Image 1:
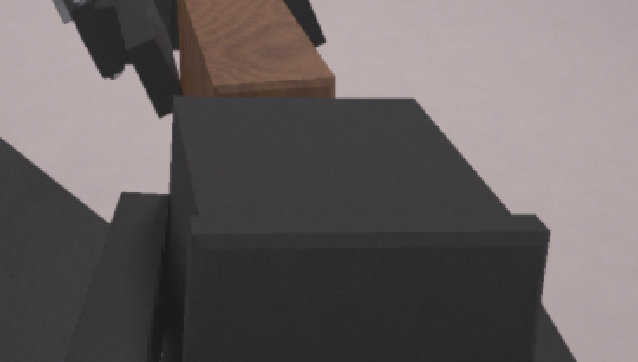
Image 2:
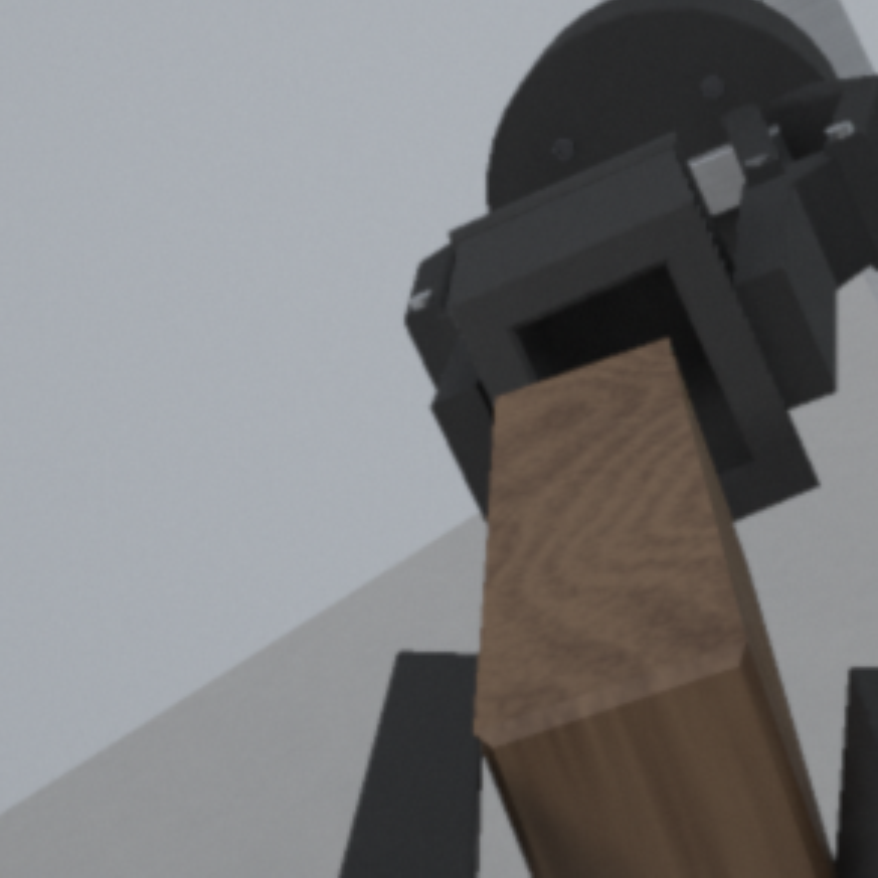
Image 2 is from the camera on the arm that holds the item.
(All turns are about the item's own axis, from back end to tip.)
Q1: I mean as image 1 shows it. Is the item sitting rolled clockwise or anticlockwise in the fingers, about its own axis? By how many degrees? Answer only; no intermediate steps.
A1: 22° clockwise
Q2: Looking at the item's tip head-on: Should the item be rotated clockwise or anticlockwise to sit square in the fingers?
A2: Anticlockwise
